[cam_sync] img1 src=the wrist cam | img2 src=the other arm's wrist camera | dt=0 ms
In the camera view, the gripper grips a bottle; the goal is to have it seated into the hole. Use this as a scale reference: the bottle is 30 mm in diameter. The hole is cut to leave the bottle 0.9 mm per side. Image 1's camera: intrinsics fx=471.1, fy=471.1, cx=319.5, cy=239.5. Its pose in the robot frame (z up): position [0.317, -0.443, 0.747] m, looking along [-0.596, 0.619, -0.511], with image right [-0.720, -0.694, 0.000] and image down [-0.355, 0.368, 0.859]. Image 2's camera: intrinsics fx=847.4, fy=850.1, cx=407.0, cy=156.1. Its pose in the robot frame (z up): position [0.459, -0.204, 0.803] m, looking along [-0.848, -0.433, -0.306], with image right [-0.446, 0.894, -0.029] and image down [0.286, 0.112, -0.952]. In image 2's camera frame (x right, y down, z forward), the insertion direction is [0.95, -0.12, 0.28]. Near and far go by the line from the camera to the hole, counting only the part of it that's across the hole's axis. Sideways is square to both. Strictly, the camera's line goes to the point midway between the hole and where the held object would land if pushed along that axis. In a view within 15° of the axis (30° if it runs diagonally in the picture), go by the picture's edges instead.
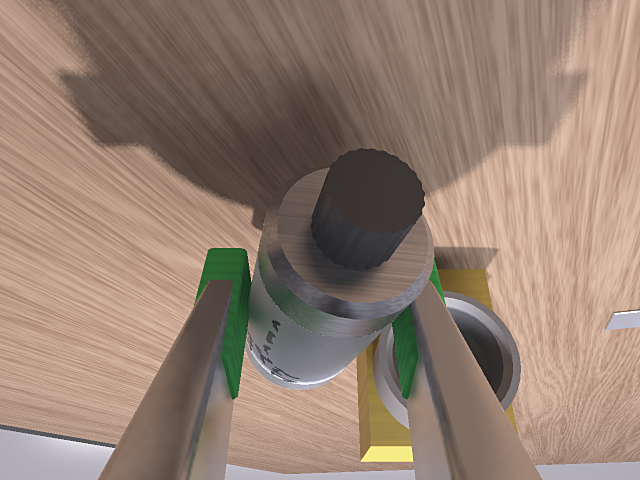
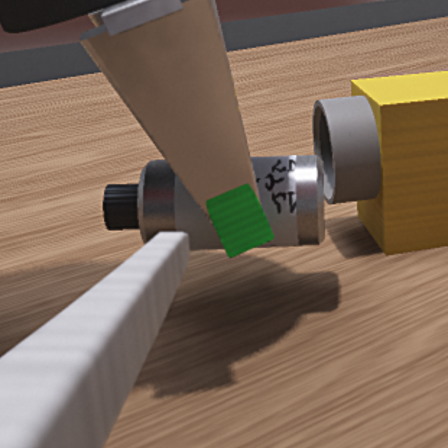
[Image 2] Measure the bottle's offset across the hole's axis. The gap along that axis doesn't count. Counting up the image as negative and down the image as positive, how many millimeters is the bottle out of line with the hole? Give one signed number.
+16.7 mm
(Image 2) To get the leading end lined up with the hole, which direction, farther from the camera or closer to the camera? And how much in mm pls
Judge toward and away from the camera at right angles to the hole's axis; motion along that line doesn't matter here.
Farther, 39.5 mm
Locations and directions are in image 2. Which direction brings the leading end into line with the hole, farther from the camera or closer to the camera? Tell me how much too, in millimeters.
Farther, 39.5 mm
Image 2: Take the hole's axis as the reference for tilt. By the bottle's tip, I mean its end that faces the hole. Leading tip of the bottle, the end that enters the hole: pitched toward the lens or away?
Toward the lens
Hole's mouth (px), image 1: (449, 354)
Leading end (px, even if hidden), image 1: (298, 334)
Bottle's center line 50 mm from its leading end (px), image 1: (343, 250)
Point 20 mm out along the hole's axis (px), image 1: (468, 330)
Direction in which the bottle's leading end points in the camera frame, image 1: [-0.20, 0.48, 0.86]
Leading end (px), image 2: (324, 199)
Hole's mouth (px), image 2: (323, 152)
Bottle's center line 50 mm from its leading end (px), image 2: (170, 205)
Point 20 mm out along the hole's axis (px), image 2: (270, 158)
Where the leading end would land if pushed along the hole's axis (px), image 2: (350, 196)
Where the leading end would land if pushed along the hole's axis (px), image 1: (299, 345)
